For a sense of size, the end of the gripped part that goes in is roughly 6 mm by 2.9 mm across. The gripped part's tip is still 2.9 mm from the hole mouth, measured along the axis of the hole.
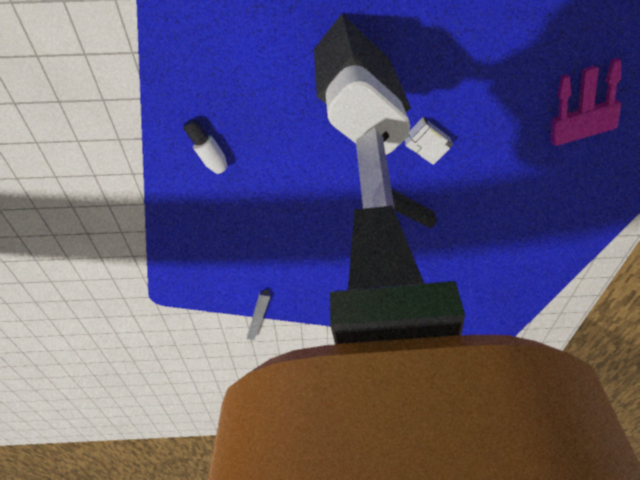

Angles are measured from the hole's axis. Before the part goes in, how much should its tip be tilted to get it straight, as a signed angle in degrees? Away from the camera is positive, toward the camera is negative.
+2°
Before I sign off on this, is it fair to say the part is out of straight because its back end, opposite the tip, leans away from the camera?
Yes
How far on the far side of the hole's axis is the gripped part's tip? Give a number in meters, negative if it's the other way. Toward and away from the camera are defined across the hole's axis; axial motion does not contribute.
-0.0066
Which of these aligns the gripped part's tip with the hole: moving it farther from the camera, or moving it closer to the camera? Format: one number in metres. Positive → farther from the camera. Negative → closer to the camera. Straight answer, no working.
0.0066
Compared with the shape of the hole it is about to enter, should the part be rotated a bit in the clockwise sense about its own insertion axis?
No
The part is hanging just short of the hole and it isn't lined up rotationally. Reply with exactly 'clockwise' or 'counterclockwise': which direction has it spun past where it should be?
clockwise
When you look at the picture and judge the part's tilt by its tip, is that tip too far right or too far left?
The tip is too far right.
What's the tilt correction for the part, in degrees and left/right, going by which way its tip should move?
3° left
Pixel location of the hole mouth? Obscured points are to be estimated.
x=383, y=138
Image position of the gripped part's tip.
x=368, y=131
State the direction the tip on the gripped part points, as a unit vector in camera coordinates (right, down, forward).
[0.01, -0.72, 0.69]
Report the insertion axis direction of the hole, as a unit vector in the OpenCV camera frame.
[-0.04, -0.68, 0.73]
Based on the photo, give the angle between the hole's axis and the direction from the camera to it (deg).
31°
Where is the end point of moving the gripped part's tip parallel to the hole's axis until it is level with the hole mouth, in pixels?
x=367, y=128
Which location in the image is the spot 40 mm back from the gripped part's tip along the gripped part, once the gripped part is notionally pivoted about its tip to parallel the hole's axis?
x=383, y=191
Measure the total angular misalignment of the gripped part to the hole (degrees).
4°
